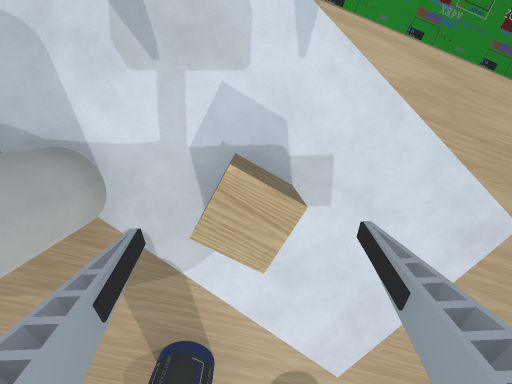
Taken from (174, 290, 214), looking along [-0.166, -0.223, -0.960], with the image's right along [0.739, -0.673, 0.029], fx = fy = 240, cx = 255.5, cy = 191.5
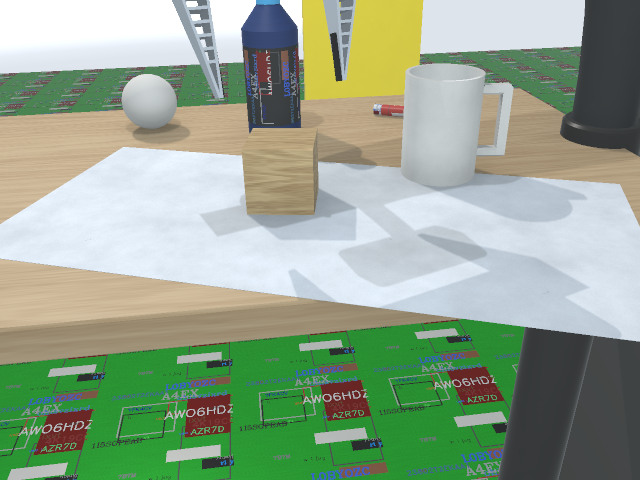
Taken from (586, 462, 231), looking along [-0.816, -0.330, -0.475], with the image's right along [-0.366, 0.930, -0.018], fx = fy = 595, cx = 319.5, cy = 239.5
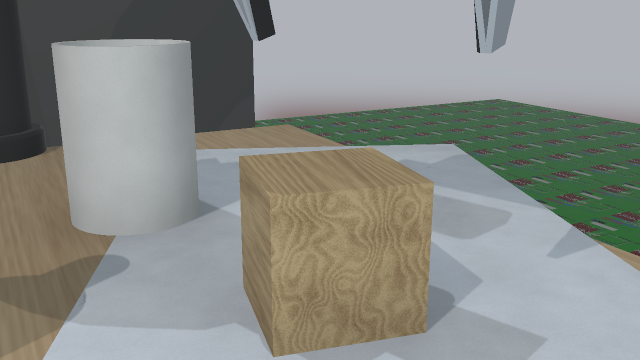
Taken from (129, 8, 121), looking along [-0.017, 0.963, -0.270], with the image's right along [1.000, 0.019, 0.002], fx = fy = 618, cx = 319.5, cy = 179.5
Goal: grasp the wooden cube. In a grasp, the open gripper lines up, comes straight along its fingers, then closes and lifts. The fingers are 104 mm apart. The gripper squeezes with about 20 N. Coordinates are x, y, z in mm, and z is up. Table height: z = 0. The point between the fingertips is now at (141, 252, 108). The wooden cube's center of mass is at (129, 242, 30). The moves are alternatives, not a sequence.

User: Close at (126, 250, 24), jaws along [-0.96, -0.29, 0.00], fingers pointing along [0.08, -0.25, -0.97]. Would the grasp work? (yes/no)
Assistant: yes

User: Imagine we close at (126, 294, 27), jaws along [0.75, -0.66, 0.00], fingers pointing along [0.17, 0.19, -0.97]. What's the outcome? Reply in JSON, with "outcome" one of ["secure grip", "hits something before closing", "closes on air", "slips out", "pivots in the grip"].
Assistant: {"outcome": "hits something before closing"}

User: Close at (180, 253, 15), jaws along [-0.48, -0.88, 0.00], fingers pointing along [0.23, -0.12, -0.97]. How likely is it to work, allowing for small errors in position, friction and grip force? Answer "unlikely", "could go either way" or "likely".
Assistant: unlikely

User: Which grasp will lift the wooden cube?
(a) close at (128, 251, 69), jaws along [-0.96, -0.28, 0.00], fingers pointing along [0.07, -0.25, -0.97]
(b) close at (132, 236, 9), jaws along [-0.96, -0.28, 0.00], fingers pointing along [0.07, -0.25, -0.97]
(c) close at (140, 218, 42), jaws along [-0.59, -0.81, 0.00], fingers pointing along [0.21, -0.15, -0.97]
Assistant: (b)

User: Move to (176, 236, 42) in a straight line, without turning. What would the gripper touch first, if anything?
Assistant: The wooden cube

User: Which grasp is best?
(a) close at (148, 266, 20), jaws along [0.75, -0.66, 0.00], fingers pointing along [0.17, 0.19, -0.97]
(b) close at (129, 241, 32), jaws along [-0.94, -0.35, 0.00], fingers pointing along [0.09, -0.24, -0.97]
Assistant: (b)

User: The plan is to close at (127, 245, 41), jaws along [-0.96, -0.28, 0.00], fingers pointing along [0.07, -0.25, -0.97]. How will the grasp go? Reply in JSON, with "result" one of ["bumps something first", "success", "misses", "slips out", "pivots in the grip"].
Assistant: {"result": "success"}

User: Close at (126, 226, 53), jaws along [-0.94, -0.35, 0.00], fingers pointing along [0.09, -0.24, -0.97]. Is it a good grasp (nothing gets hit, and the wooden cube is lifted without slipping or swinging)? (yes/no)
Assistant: yes

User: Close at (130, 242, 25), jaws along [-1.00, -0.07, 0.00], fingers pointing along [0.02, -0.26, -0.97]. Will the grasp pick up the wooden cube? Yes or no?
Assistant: Yes
